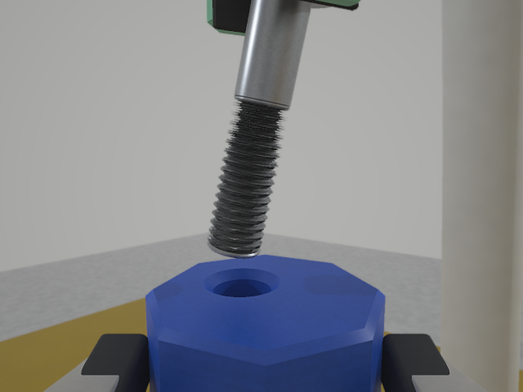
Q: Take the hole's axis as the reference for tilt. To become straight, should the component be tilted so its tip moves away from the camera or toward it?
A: It should be tilted so its tip moves toward the camera.

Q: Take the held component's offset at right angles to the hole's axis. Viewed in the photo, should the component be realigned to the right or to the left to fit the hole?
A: Right

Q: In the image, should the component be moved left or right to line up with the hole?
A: Right

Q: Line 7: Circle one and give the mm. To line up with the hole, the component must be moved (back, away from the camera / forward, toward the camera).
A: Back, away from the camera, 1.2 mm

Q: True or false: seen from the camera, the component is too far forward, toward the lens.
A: True

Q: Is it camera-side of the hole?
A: Yes.

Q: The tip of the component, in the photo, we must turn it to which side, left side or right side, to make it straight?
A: right
